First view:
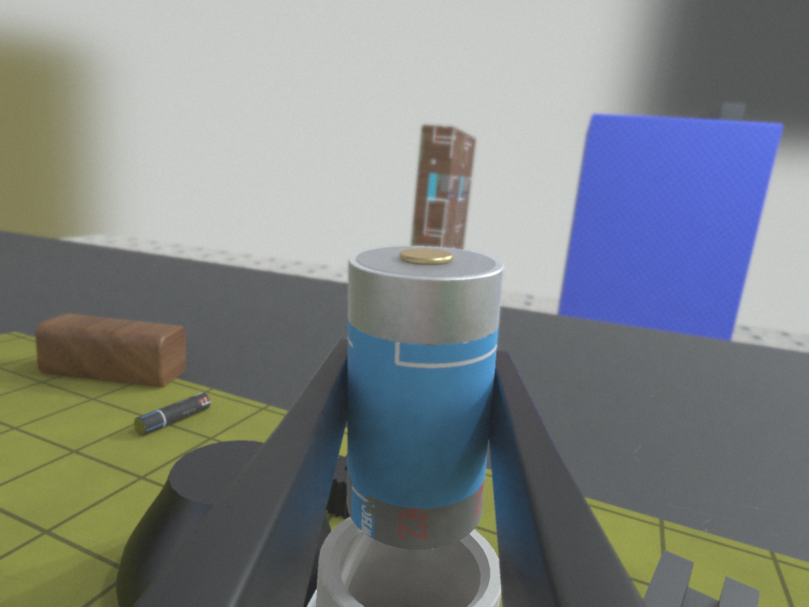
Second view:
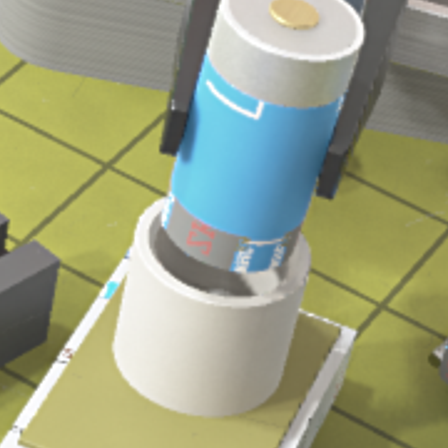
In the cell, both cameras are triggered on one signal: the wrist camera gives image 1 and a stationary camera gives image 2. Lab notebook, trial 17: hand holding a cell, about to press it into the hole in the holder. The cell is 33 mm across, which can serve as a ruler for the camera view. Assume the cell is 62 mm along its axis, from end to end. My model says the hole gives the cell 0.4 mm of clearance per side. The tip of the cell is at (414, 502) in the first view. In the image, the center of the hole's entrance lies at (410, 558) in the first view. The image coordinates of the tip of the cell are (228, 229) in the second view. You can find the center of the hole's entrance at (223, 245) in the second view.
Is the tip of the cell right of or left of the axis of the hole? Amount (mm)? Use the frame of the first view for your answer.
left, 0.6 mm

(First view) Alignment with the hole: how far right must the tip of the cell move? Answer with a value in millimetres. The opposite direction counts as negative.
0.6

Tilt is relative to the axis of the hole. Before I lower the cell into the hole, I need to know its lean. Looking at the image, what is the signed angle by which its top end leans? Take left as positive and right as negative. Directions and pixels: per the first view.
3°

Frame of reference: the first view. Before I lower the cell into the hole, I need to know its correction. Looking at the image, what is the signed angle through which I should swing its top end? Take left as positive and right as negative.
-3°

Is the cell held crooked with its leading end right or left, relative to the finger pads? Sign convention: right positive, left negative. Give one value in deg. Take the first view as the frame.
1

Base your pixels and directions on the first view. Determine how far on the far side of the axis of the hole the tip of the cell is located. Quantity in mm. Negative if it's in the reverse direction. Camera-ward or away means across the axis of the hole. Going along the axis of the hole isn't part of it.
6.6

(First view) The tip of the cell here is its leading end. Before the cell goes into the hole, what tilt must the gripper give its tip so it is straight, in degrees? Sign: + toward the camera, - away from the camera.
+3°

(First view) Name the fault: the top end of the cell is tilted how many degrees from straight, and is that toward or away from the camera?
3 degrees toward the camera
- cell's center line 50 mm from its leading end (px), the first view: (423, 308)
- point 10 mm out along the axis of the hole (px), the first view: (414, 522)
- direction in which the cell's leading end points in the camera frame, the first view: [-0.03, 0.96, 0.29]
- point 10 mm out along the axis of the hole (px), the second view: (231, 214)
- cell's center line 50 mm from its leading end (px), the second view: (281, 56)
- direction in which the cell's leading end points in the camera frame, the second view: [-0.20, 0.71, 0.67]
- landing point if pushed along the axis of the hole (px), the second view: (220, 263)
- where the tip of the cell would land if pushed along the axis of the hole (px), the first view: (410, 540)

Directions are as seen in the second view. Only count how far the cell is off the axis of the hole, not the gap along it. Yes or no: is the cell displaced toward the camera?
Yes

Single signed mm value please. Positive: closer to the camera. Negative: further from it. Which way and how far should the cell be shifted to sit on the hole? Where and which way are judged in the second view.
-6.7
